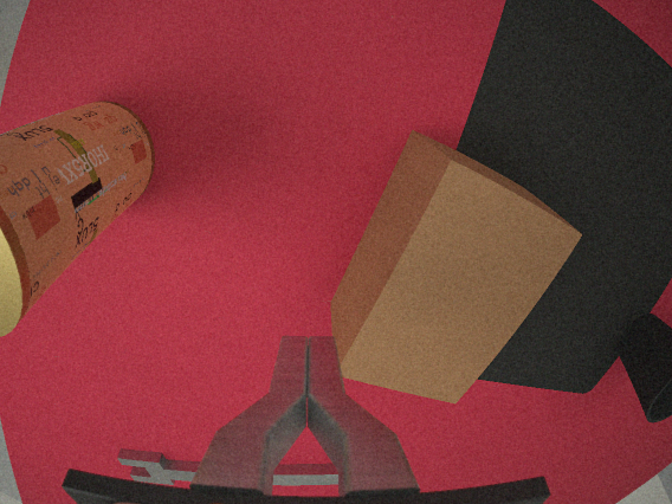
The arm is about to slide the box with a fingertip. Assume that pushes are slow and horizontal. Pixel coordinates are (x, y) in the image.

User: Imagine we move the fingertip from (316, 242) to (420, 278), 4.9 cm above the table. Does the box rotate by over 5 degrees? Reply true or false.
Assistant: false
